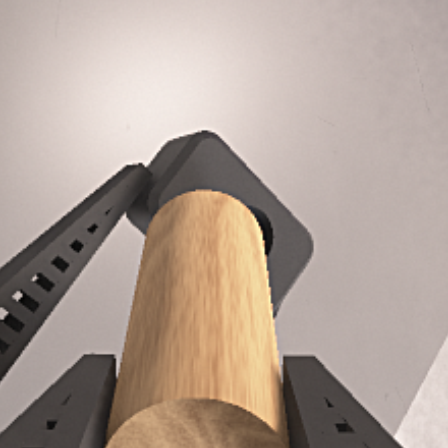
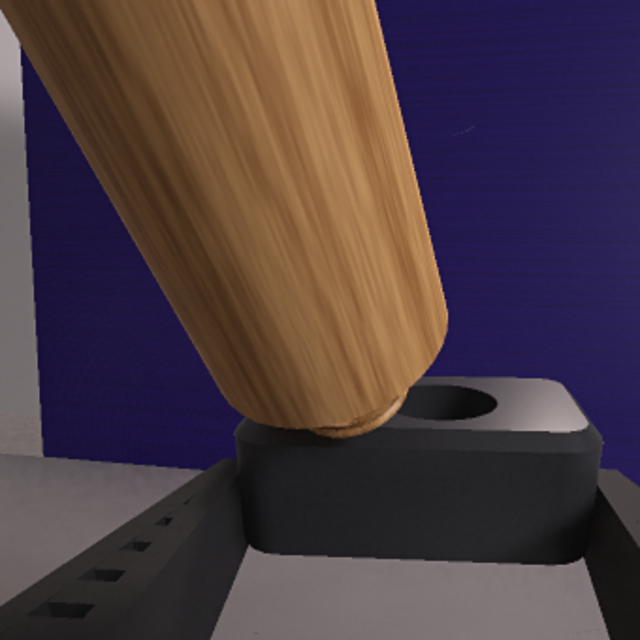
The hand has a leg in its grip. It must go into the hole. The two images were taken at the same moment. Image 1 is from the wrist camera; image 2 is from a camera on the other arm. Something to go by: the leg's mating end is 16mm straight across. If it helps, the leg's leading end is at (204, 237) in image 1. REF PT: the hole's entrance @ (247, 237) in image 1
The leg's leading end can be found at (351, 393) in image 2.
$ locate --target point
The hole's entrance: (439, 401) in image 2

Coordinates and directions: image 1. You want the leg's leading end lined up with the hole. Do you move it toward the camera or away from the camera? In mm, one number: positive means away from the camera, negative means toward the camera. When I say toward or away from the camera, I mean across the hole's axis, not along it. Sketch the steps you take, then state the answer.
Image 1: tip at (204, 237), hole at (247, 237)
Image 2: tip at (351, 393), hole at (439, 401)
Let g be the gap along the axis, d the offset away from image 1's camera, and s the offset downward in image 1
s ≈ 0.2 mm
In image 1 it looks -10.8 mm out along the axis: 0.53 g + 0.85 d = -10.8
In image 2 it looks 0.7 mm out along the axis: 0.95 g + 0.2 d - 0.24 s = 0.7
Solving: g = 4.0 mm, d = -15.2 mm
=> +15.2
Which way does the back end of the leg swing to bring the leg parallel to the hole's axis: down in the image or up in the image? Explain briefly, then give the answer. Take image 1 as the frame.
Tip at (204, 237)
50 mm back along its center line: (201, 313)
If it were straight, that would be at (331, 240)
The difference has a component of 74.8 px down in the image
At about 5.42 px/mm, that's 74.8 / 5.42 = 13.8 mm
Its back end leans asin(13.8 / 50) = 16° that way, so its tip points up in the image
=> up
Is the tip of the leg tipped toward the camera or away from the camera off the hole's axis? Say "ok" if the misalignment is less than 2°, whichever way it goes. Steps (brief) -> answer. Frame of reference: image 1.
Tip at (204, 237)
50 mm back along its center line: (201, 313)
If it were straight, that would be at (331, 240)
The difference has a component of 103.6 px toward the camera
At about 4.54 px/mm, that's 103.6 / 4.54 = 22.8 mm
Its back end leans asin(22.8 / 50) = 27° that way, so its tip points away from the camera
=> away
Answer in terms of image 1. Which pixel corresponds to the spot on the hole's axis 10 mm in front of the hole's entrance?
(268, 237)
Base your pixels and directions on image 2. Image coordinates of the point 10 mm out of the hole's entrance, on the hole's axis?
(441, 333)
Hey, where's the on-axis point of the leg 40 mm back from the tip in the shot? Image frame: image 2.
(224, 69)
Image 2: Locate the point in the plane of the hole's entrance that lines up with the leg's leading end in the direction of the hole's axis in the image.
(352, 421)
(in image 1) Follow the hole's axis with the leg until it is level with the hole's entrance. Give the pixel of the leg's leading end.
(197, 237)
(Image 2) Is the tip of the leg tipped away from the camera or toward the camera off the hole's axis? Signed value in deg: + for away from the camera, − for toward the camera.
+30
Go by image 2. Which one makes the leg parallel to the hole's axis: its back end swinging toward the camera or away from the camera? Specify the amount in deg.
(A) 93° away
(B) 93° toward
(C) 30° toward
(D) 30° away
D
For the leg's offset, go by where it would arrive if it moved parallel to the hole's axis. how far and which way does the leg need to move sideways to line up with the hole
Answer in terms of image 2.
12.2 mm right
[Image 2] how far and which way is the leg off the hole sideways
12.2 mm left
